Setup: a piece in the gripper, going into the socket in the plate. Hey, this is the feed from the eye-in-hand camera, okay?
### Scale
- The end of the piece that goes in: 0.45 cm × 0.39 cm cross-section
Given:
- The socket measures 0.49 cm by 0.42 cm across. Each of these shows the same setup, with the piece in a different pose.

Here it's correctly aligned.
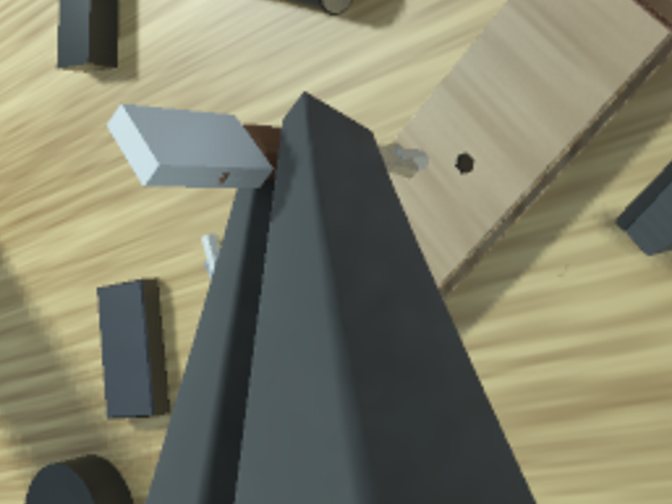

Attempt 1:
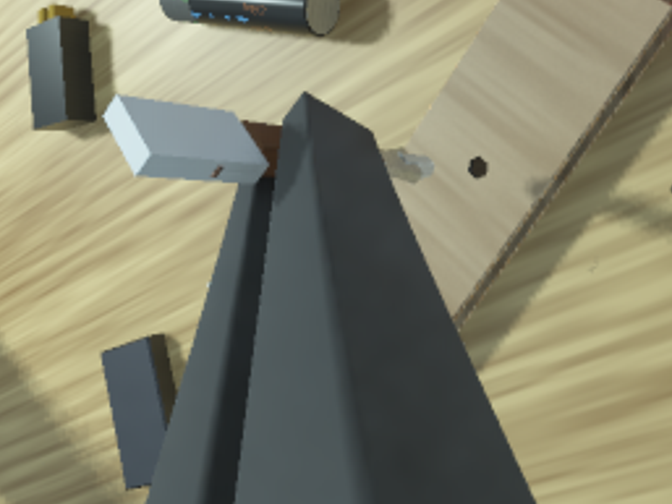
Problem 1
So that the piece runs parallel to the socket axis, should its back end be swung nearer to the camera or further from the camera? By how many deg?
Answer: 4° nearer

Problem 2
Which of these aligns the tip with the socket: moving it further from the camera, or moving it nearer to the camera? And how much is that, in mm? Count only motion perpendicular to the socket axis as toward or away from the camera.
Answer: 3.7 mm nearer

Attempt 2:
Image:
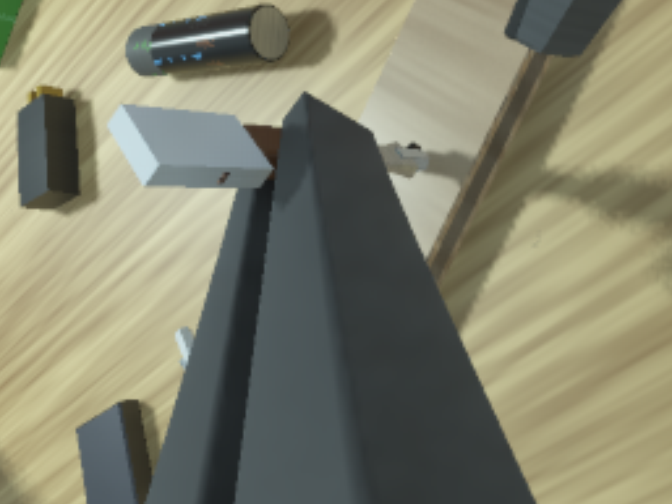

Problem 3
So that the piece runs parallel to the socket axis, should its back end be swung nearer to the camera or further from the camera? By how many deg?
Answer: 5° further

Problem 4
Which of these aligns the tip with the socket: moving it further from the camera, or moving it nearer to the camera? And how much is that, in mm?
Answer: 2.7 mm further

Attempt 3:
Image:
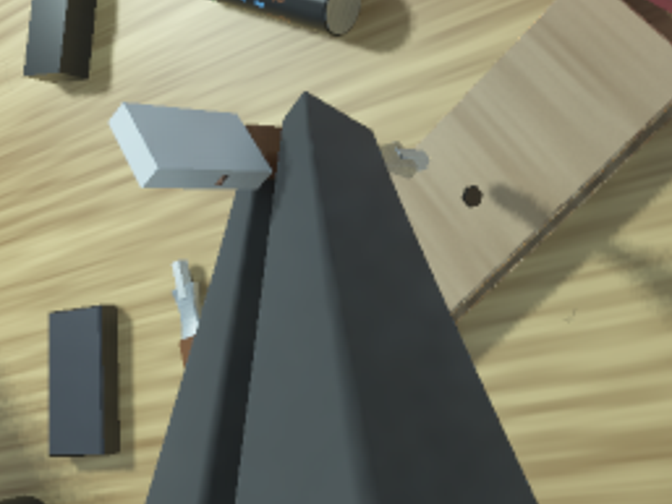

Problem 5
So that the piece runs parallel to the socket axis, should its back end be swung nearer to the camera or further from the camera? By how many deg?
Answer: 4° nearer

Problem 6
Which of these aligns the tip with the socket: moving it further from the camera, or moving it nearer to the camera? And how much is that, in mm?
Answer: 7.1 mm nearer

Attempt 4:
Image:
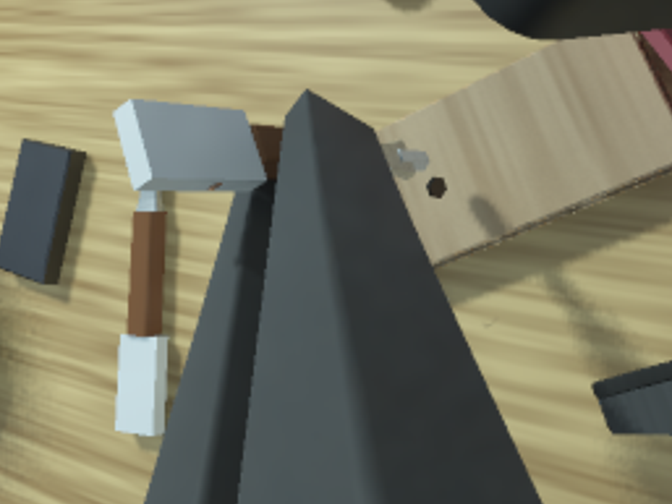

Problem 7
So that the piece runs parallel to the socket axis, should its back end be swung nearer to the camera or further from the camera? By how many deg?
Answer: 7° nearer

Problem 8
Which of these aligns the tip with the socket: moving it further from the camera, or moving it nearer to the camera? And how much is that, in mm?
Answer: 0.2 mm further

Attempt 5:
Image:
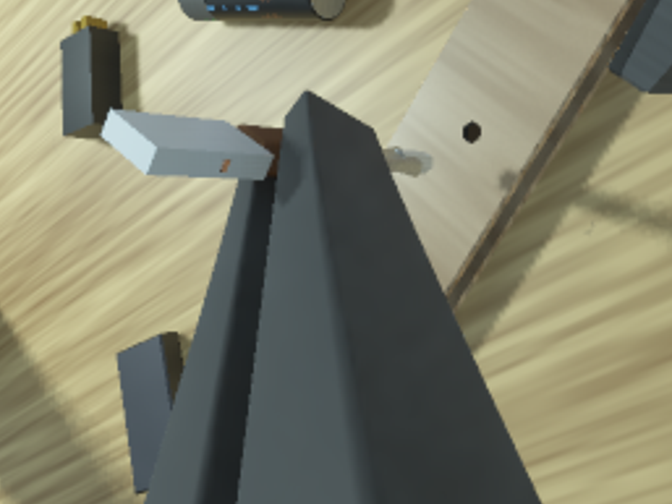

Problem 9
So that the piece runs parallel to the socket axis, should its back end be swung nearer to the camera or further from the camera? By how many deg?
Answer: 2° further

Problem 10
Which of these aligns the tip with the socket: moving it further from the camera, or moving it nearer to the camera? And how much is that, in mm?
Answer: 2.6 mm nearer

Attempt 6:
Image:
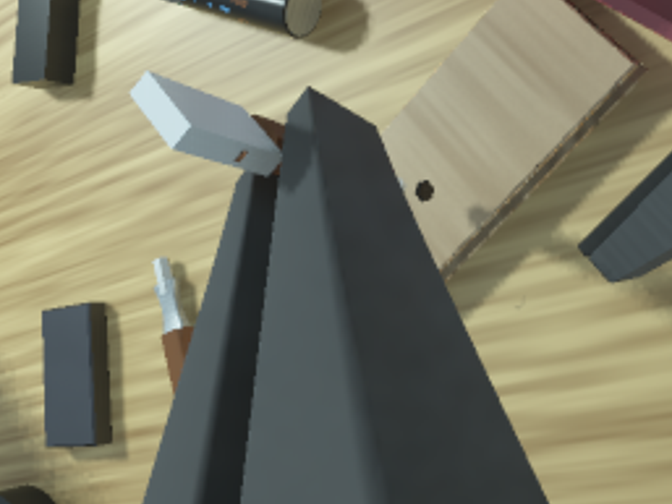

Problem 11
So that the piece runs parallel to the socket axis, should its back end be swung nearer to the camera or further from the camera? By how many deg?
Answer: 4° further

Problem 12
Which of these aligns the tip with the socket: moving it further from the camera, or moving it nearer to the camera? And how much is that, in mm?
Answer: 0.0 mm

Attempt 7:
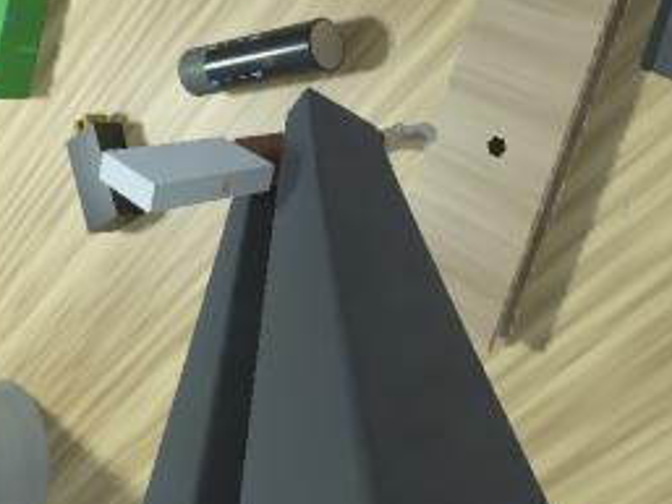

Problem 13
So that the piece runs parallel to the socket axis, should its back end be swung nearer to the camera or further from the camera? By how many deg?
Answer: 2° nearer

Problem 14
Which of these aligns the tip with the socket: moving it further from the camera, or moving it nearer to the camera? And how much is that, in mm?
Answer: 0.5 mm further
